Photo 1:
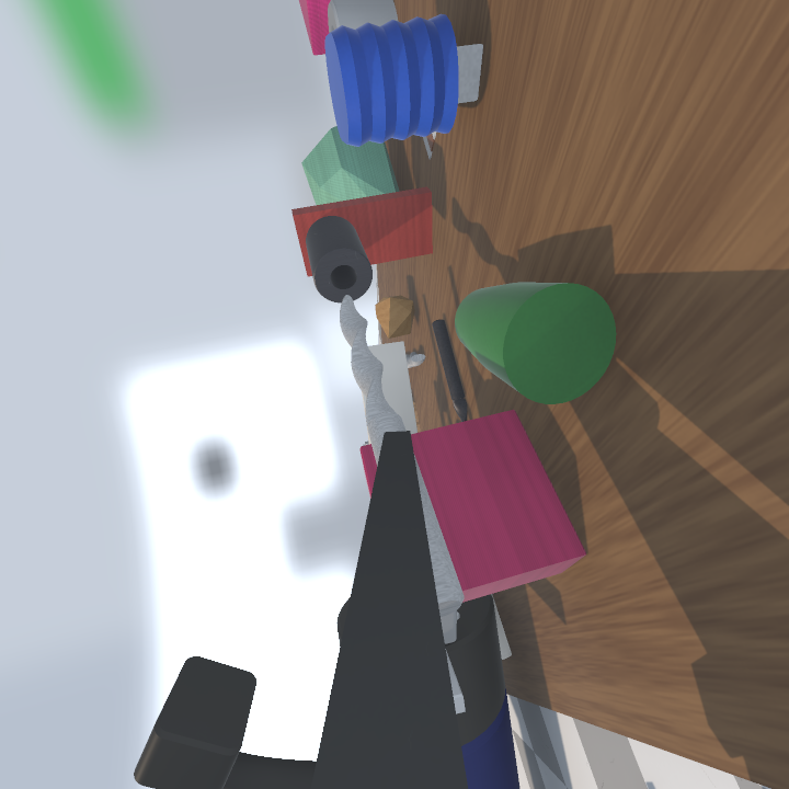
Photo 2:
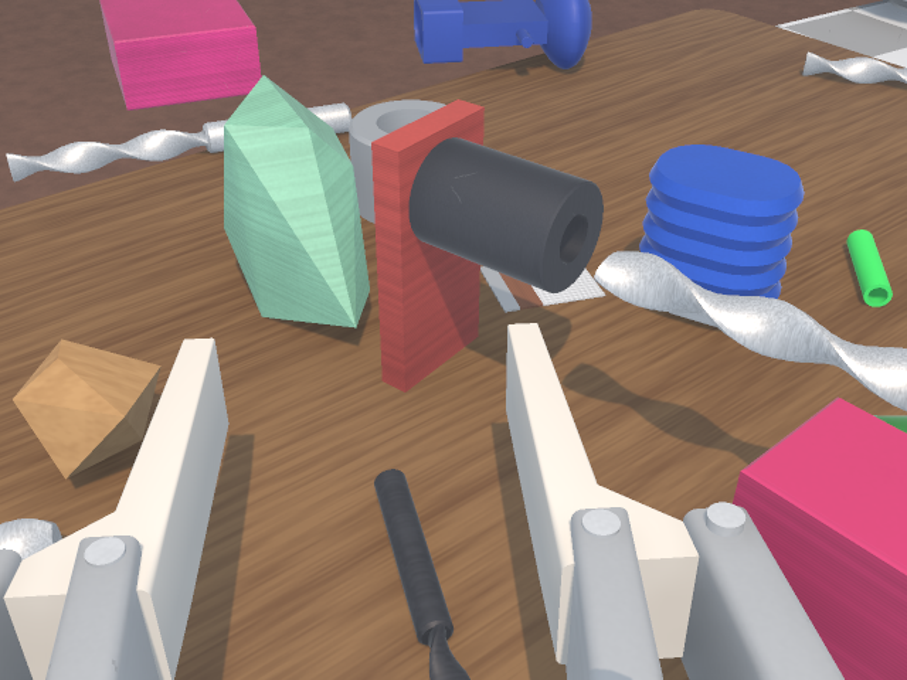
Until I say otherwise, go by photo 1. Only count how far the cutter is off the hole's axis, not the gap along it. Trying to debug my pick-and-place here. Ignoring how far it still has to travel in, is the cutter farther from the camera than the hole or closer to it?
Farther
